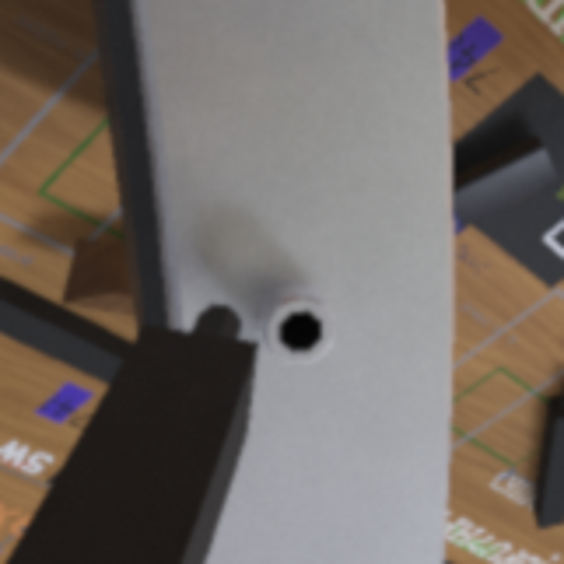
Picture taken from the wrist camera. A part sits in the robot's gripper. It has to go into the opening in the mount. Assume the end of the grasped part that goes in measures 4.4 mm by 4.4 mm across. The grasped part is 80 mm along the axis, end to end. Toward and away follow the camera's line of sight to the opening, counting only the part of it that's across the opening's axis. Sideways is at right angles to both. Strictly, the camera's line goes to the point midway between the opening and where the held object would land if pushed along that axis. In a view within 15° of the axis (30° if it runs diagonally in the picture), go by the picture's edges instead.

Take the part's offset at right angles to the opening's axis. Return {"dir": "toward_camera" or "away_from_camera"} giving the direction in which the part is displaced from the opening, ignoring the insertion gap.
{"dir": "toward_camera"}
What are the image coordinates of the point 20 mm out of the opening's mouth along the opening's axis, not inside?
[340, 417]
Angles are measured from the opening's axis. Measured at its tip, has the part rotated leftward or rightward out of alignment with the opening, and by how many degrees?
Rightward, 16°
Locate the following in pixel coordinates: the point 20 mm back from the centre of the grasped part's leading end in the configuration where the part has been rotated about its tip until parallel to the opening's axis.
[248, 412]
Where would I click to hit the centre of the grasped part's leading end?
[220, 324]
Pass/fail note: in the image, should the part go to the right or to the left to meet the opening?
To the right
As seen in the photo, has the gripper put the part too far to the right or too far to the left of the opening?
It has put it too far to the left.
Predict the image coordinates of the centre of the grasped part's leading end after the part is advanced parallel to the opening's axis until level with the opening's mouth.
[216, 311]
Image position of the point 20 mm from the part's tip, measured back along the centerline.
[181, 415]
